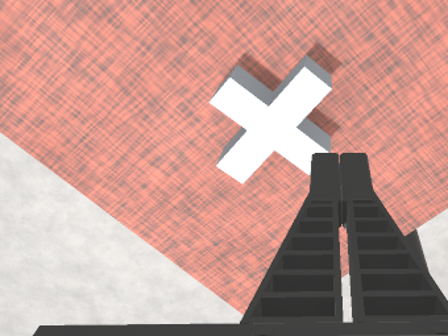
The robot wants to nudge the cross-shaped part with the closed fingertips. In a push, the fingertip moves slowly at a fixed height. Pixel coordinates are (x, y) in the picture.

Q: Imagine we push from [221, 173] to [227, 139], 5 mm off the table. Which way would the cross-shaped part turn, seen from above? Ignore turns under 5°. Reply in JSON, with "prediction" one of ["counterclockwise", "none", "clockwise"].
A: {"prediction": "clockwise"}
